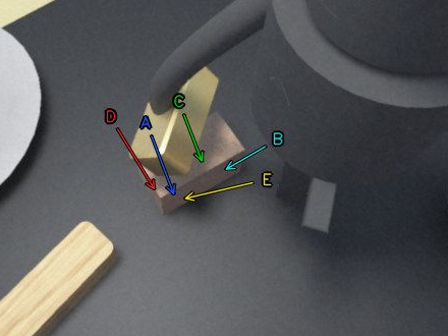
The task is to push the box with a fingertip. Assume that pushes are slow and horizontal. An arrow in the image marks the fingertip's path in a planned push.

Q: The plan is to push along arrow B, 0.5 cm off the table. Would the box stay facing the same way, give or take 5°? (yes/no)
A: no
